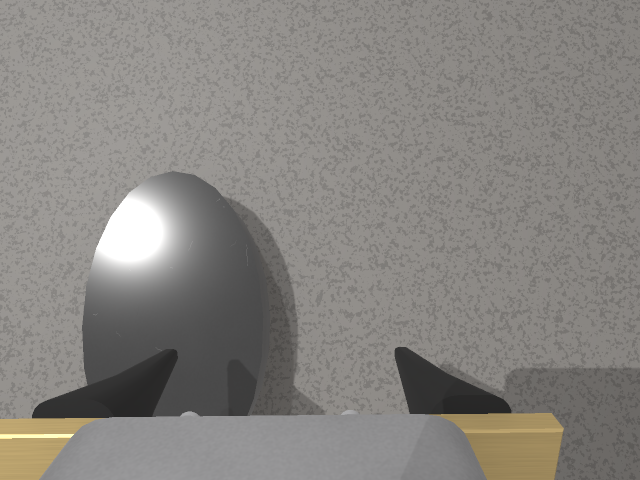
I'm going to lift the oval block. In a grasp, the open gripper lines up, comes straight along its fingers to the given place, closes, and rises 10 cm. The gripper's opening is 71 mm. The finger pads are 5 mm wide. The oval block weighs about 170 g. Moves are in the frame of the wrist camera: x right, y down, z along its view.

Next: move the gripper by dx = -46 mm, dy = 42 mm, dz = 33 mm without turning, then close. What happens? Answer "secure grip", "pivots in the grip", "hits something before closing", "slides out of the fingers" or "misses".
slides out of the fingers

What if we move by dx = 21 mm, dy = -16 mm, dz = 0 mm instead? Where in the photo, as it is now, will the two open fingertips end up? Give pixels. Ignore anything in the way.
(243, 307) and (459, 305)

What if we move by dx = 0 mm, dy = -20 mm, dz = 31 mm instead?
(203, 283) and (381, 282)

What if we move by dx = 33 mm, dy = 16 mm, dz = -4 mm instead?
(276, 407) and (499, 405)
